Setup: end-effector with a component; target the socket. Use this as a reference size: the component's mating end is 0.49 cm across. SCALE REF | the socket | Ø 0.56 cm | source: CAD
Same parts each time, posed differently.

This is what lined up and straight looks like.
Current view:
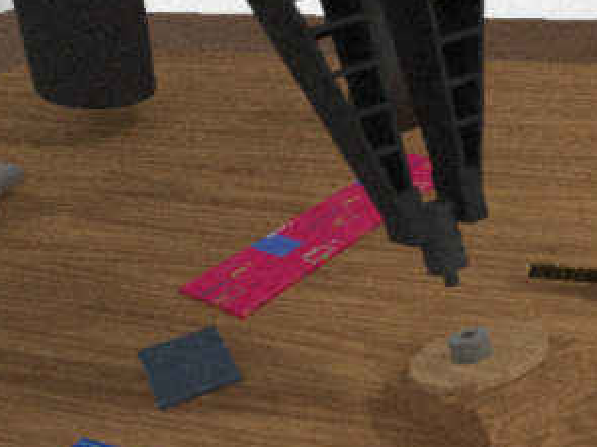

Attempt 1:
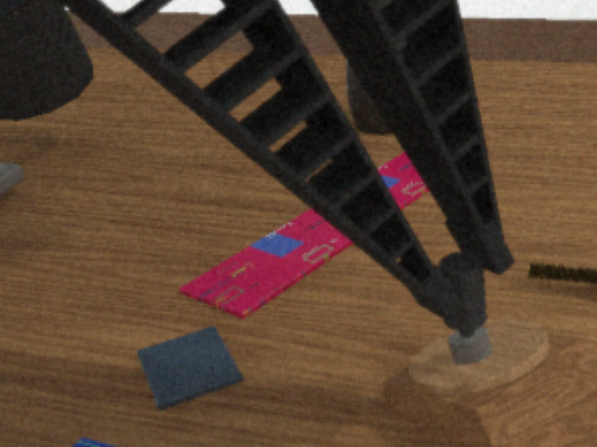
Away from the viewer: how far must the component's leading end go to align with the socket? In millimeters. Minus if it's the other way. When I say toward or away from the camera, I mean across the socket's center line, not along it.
4.9
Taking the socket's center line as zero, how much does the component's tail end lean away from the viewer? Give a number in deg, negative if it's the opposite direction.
-18
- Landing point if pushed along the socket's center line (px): (468, 339)

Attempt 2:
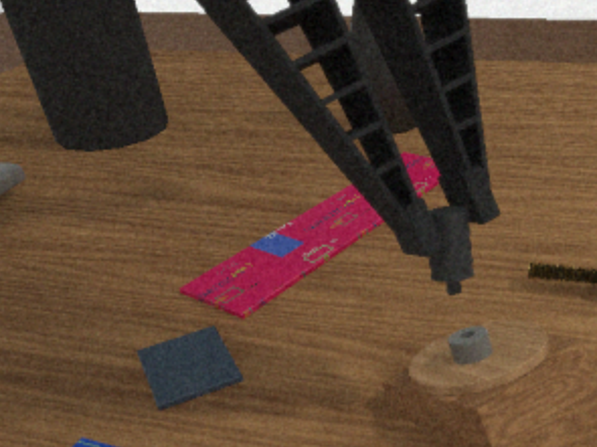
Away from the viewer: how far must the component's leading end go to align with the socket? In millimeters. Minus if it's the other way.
1.1
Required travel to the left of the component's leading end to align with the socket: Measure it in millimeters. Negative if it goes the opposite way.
-0.4
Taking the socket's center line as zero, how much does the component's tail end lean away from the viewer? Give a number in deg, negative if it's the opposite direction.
0
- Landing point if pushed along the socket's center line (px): (466, 336)

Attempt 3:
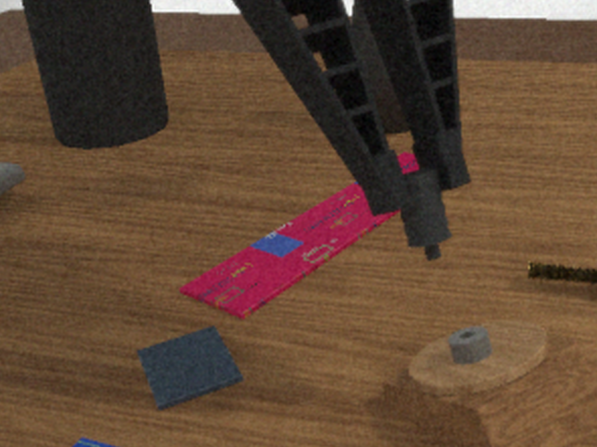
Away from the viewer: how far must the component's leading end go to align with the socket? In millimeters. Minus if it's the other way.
1.7
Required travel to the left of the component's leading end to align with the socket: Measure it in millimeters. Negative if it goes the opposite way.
-3.6
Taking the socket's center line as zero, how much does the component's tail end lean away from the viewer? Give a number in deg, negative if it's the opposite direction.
1
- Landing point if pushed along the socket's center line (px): (457, 339)

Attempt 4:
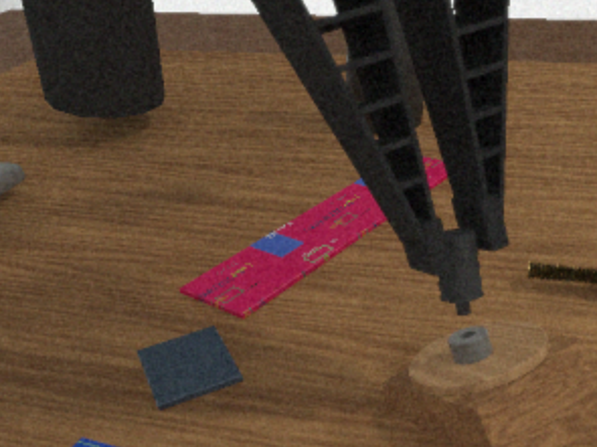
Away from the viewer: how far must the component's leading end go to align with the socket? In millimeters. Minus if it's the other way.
2.1
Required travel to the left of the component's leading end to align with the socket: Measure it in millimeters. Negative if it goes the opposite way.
0.9
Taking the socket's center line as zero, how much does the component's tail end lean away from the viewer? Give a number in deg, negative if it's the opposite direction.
4
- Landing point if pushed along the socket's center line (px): (470, 336)

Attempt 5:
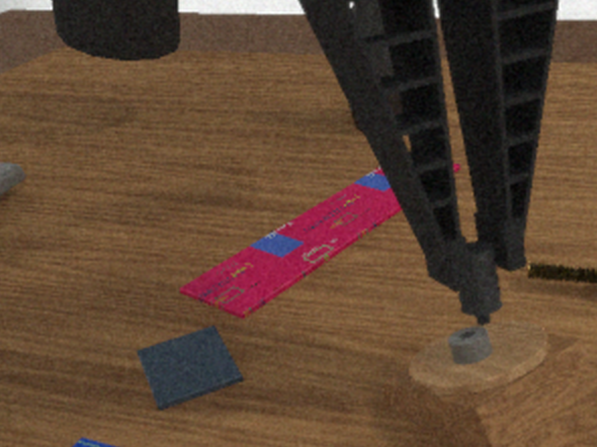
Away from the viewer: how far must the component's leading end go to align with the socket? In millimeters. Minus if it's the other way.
-6.2
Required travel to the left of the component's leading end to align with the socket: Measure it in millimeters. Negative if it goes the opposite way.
6.7
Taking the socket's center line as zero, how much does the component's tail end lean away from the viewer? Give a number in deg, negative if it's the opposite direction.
-5
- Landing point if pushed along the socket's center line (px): (484, 323)

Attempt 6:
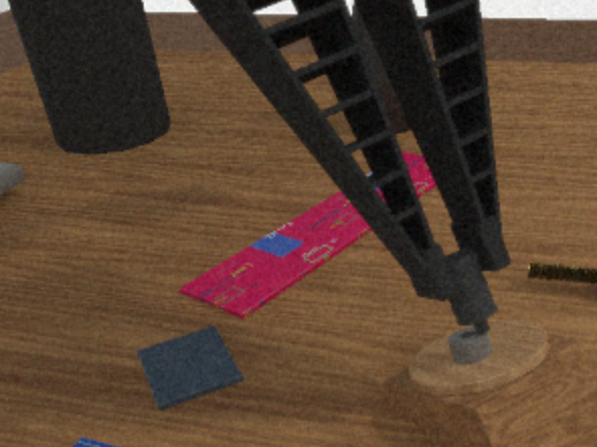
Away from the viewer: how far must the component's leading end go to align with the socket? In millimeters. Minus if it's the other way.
2.2
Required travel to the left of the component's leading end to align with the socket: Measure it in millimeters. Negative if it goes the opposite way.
5.7
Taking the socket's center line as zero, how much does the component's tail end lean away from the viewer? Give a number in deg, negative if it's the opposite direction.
2
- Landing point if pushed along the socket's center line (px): (483, 332)
